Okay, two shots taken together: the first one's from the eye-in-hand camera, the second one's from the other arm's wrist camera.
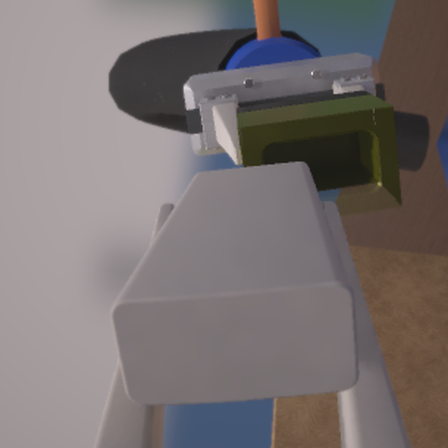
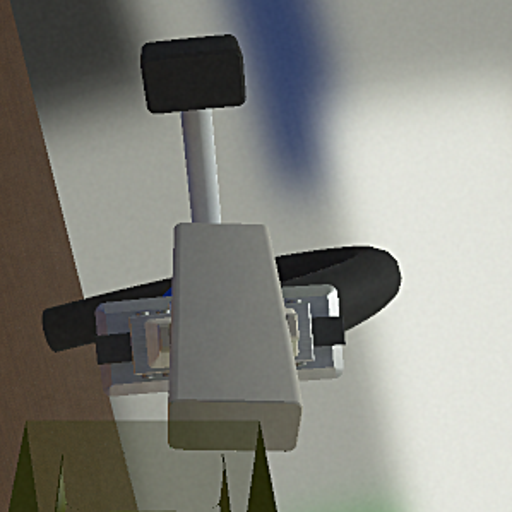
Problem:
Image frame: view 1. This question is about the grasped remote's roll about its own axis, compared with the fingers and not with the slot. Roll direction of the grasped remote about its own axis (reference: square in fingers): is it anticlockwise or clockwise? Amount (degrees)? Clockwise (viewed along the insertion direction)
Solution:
Anticlockwise, 6°

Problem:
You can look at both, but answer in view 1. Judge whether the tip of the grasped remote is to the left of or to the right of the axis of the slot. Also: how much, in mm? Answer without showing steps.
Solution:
Left, 21.0 mm

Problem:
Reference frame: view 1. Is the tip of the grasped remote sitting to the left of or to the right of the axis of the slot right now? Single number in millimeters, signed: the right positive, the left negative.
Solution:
-21.0

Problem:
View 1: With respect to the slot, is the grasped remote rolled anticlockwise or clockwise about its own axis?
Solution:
Clockwise

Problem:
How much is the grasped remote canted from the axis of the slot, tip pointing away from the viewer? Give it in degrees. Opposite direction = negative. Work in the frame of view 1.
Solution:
4

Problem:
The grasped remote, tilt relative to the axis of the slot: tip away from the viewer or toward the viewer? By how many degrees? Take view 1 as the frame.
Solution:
Away, 4°

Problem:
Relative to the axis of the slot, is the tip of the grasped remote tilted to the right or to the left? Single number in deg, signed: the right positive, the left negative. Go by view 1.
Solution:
2

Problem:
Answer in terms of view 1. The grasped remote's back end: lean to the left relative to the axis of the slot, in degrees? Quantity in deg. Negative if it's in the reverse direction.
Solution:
2
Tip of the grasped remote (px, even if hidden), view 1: (253, 195)
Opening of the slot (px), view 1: (322, 168)
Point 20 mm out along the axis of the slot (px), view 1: (333, 186)
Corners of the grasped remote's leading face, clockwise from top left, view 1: (194, 173), (306, 161), (312, 217), (201, 228)
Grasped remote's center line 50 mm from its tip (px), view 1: (246, 253)
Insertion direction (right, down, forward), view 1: [-0.03, -0.16, 0.99]
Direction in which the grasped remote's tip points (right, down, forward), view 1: [0.03, -0.10, 0.99]
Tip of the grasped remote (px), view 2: (234, 427)
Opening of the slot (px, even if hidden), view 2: (142, 477)
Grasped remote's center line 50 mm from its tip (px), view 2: (226, 309)
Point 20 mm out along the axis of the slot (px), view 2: (142, 419)
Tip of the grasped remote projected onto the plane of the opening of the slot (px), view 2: (242, 477)
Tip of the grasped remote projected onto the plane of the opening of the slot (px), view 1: (251, 179)
